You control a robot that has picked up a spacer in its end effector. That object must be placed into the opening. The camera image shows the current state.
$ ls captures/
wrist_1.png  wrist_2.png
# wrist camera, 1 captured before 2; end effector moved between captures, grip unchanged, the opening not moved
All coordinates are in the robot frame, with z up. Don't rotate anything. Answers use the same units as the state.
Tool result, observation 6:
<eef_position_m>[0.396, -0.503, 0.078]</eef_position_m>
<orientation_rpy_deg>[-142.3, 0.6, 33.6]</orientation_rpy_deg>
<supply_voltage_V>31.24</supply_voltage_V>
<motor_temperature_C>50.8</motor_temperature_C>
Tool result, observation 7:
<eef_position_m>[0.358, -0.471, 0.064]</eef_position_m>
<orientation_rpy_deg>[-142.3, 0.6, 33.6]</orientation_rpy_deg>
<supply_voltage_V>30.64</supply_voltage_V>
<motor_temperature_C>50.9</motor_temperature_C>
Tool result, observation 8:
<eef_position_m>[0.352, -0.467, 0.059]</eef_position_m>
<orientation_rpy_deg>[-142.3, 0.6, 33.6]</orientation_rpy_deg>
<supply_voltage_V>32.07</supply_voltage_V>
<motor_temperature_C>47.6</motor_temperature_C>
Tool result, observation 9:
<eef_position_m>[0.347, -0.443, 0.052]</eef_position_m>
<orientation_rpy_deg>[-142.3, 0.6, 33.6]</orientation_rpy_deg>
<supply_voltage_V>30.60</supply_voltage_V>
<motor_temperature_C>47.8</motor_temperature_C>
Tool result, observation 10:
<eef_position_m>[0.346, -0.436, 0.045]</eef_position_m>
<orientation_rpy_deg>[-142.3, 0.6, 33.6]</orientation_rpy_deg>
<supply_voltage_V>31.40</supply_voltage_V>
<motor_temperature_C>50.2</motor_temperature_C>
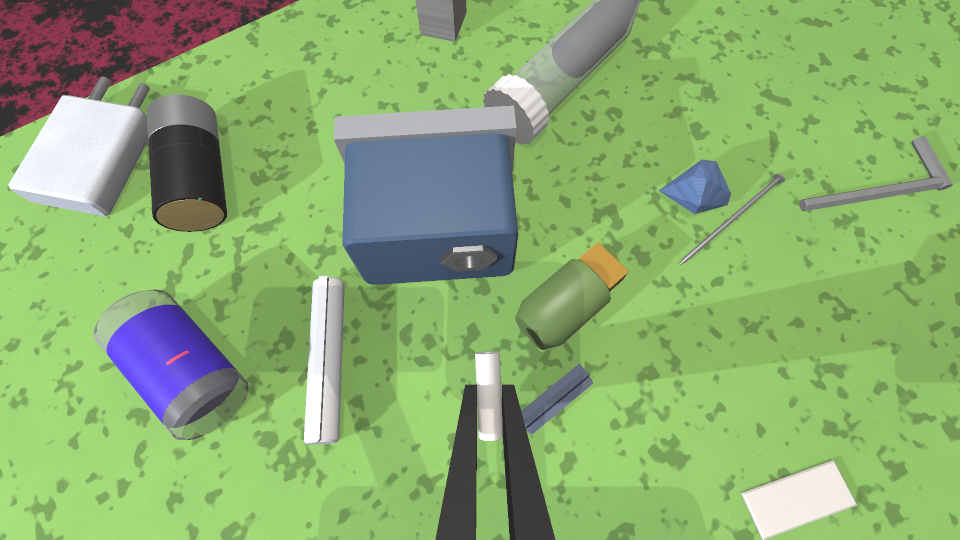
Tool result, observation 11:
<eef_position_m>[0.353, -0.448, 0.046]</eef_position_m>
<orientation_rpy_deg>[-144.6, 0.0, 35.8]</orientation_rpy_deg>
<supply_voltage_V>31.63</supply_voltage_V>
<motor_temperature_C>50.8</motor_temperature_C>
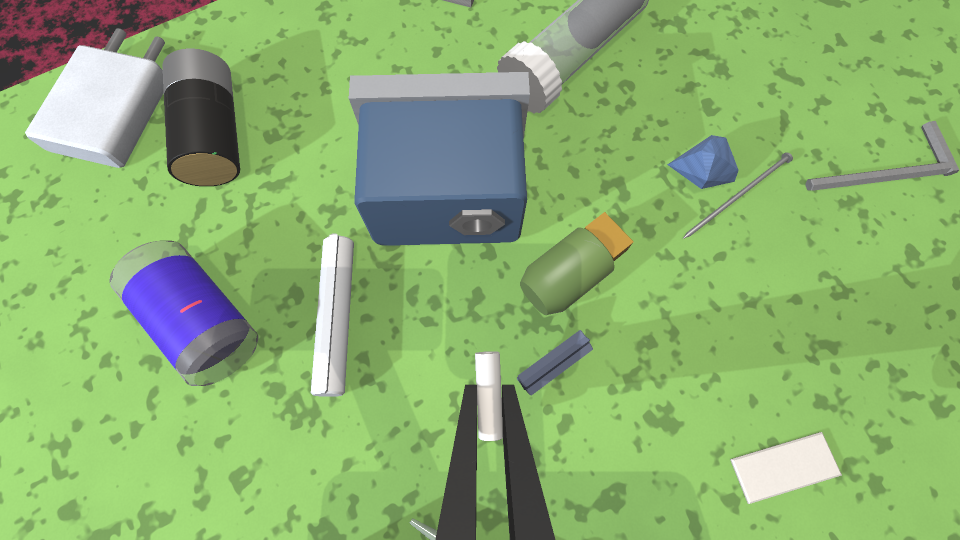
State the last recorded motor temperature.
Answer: 50.8 C
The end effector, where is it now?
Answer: [0.353, -0.448, 0.046]
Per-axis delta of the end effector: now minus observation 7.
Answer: [-0.005, 0.023, -0.018]
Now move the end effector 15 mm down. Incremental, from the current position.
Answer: [0.000, 0.000, -0.015]
